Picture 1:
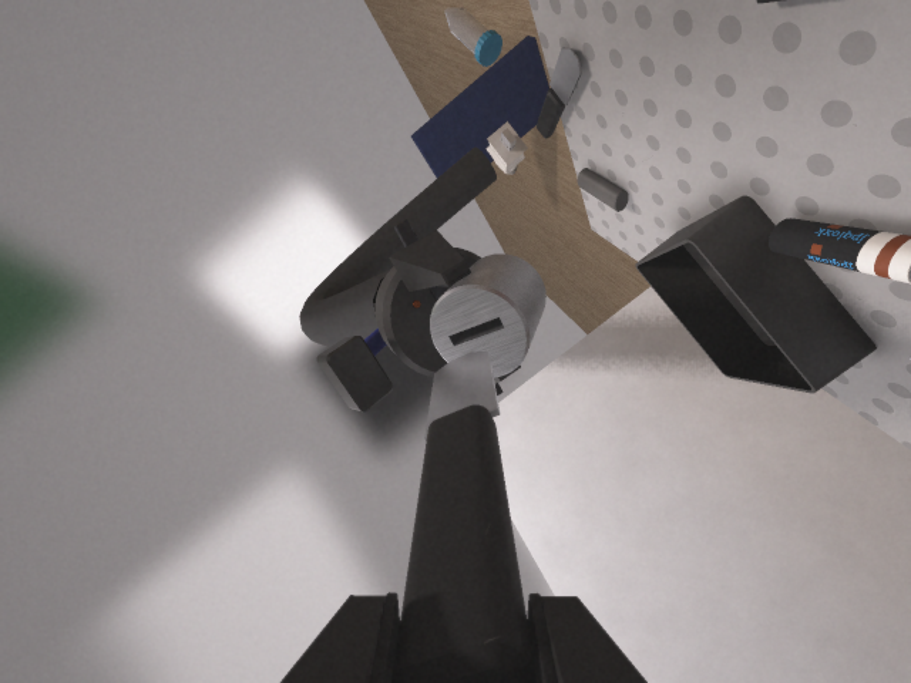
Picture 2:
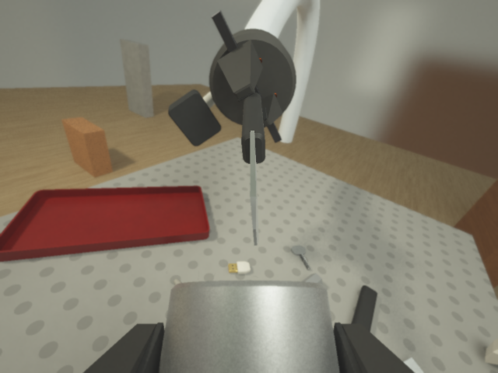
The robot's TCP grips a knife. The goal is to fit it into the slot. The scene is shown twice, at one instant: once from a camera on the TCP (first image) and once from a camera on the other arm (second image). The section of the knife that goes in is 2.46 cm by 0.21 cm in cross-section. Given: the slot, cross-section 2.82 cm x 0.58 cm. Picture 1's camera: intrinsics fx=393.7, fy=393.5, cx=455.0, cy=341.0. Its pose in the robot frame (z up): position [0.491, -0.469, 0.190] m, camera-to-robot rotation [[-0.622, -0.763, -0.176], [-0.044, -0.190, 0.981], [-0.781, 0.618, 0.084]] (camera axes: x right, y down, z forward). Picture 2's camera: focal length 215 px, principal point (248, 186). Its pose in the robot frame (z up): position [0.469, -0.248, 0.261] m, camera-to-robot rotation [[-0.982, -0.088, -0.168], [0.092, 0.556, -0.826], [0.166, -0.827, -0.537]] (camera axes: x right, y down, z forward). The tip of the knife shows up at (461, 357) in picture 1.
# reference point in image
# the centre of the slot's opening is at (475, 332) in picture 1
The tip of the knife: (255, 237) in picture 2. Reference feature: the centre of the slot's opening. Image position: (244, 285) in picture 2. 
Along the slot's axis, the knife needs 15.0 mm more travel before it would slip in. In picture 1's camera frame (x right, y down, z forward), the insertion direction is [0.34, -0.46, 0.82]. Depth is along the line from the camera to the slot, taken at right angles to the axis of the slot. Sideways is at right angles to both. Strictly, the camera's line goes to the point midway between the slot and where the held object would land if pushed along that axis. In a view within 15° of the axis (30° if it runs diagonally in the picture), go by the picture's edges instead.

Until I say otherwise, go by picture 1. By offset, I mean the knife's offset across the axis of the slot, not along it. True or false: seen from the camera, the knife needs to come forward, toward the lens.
True

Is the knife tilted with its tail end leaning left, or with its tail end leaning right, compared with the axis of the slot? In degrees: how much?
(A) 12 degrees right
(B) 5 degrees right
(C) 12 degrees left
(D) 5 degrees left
A

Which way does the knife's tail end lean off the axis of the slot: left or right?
right

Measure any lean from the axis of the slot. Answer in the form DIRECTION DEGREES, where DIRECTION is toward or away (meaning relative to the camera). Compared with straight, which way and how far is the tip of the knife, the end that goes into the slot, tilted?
away 18

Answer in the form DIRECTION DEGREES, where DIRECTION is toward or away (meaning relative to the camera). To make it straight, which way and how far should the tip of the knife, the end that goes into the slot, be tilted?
toward 18

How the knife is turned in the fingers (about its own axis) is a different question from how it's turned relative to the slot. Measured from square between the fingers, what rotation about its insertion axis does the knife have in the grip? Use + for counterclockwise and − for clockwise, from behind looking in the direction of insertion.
24°

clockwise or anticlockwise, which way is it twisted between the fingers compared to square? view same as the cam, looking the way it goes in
anticlockwise
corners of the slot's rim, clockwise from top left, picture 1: (448, 336), (499, 317), (504, 328), (454, 346)
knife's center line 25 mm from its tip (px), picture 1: (461, 381)
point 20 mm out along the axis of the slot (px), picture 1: (461, 353)
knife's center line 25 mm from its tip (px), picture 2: (254, 190)
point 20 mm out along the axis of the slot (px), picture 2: (244, 227)
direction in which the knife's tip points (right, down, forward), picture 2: [-0.01, 0.65, -0.76]
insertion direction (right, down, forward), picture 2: [0.00, 0.89, -0.46]
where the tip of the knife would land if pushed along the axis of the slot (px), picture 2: (255, 284)
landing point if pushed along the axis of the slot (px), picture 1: (472, 341)

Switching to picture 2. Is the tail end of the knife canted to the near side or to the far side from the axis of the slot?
far side

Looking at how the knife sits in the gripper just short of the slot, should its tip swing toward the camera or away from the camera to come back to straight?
Its tip should swing 22° away from the camera.
